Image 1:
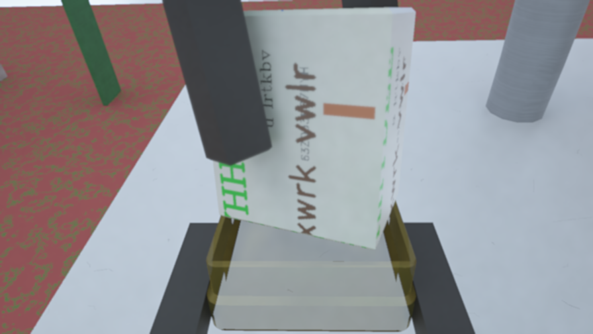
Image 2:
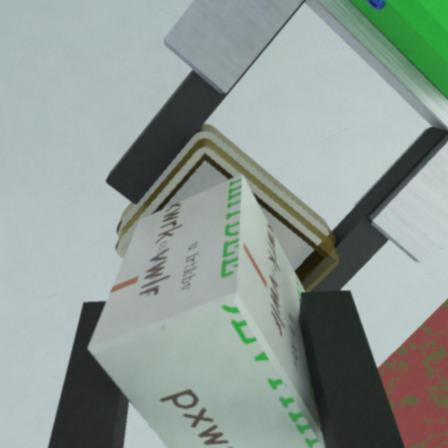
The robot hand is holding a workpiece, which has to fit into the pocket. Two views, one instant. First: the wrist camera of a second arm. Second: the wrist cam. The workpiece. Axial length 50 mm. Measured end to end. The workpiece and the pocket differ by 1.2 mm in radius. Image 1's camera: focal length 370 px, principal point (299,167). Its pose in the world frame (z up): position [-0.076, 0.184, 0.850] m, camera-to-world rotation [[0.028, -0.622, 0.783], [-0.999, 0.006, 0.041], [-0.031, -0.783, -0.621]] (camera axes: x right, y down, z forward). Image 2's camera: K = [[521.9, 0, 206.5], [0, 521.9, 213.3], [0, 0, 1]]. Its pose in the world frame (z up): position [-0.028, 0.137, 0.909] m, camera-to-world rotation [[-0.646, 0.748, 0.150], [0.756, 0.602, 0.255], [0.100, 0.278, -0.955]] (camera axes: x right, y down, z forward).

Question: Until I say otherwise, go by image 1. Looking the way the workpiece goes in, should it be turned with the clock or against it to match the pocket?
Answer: Against it

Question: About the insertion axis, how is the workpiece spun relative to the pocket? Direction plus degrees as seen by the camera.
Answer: CW 22.0°

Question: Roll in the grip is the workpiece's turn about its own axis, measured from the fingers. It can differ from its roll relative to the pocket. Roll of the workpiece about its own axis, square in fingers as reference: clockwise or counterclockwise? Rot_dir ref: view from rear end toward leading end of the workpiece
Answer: counterclockwise

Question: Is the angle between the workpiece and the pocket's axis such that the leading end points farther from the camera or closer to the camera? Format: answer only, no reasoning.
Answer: closer

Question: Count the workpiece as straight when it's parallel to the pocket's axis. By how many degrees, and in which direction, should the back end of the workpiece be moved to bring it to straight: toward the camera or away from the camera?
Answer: 7.7°, toward the camera
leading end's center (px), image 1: (312,206)
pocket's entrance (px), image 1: (310,214)
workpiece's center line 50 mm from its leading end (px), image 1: (311,11)
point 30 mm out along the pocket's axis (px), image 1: (309,115)
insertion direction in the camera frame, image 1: [0.02, 0.86, 0.51]
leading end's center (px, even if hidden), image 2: (226,258)
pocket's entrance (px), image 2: (228,255)
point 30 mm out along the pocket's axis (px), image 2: (234,315)
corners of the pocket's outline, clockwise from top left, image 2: (205,162), (326,261), (248,336), (129,249)
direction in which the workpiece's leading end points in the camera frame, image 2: [0.08, -0.47, 0.88]
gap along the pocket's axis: 2.9 mm
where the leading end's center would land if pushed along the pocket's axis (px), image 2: (226,253)
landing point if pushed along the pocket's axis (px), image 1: (312,214)

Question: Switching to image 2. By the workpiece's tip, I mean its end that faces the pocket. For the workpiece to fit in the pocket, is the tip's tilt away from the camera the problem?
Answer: No

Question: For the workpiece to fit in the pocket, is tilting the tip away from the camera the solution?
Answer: Yes
